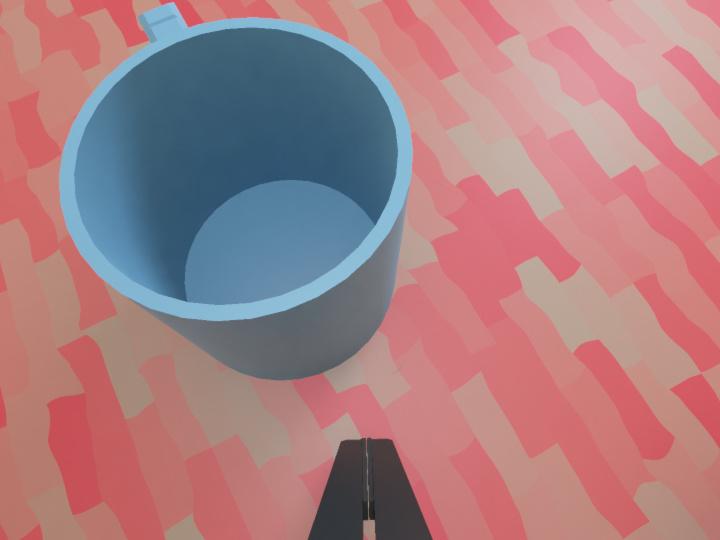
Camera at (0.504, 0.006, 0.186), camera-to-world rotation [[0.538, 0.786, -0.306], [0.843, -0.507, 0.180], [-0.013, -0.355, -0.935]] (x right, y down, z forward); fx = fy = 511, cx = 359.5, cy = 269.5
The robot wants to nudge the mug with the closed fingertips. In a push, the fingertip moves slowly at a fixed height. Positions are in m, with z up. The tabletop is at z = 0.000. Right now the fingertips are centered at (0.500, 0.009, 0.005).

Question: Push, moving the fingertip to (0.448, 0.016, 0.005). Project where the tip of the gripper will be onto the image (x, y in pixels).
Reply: (305, 311)

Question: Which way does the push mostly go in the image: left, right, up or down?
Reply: up

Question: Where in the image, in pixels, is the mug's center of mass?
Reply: (264, 220)

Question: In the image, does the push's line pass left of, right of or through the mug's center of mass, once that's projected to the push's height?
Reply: Through it

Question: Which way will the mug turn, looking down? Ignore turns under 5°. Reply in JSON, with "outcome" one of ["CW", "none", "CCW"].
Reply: {"outcome": "none"}
